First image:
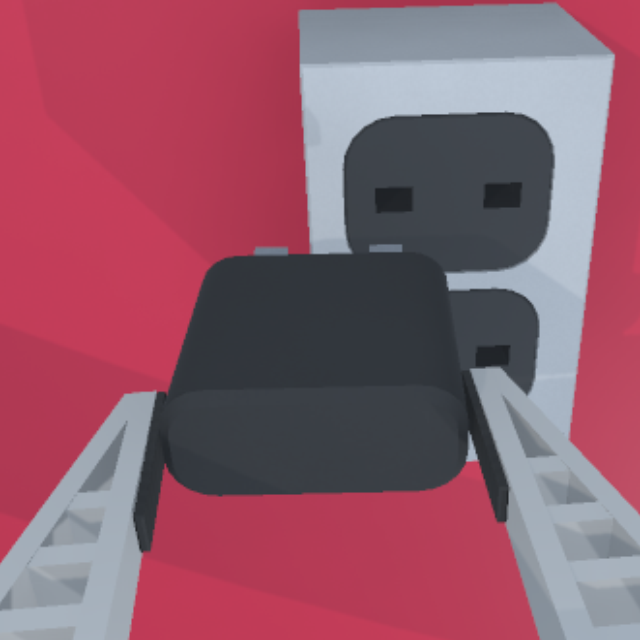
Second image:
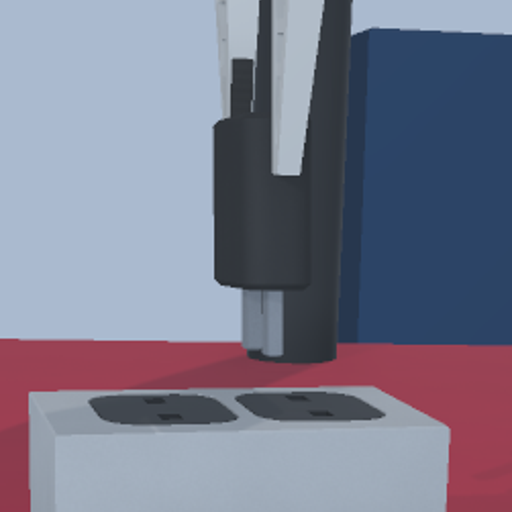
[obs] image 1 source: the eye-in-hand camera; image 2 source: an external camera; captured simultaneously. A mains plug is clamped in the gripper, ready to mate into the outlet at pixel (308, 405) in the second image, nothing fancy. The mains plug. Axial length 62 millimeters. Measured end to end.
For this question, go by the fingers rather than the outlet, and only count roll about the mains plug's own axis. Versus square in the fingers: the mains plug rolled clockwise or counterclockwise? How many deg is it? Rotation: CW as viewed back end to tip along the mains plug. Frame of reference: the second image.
0°
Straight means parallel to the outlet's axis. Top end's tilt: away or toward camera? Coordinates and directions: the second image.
away
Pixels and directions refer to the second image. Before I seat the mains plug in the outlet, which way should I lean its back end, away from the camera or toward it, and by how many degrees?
Toward the camera, by 3 degrees.
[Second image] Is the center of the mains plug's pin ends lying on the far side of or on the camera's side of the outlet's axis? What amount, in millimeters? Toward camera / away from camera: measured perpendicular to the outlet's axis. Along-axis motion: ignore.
Far side, 22.1 mm
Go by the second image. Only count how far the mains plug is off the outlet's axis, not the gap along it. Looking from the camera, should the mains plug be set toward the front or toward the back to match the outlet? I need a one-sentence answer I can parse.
It should be set toward the front.
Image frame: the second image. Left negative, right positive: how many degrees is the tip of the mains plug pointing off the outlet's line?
2°
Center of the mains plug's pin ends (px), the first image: x=329, y=254
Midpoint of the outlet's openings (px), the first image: x=448, y=197
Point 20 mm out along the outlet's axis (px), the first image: x=463, y=239
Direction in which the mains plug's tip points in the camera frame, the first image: [-0.01, -0.55, 0.83]
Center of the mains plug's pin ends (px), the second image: x=261, y=352
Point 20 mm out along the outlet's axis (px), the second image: x=311, y=328
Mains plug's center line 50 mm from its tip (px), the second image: x=260, y=162
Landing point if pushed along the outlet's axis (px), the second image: x=261, y=389
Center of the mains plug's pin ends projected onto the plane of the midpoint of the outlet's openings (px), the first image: x=327, y=232
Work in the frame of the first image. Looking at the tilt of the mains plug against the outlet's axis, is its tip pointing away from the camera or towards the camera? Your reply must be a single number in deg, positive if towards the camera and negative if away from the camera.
0
